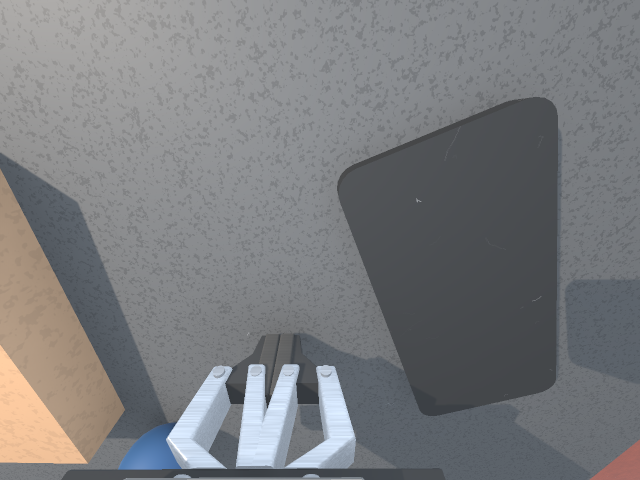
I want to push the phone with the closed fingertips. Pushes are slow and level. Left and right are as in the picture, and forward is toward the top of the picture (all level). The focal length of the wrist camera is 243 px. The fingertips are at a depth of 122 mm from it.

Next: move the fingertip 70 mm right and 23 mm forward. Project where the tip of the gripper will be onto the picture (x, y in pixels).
(430, 309)

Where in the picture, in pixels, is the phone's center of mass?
(462, 300)

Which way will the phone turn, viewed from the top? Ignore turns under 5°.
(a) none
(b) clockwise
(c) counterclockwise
a

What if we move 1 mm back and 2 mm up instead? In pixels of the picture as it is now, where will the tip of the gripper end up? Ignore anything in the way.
(281, 350)

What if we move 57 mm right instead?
(396, 345)

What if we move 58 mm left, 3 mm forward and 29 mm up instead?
(120, 401)

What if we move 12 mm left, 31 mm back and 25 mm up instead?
(252, 438)
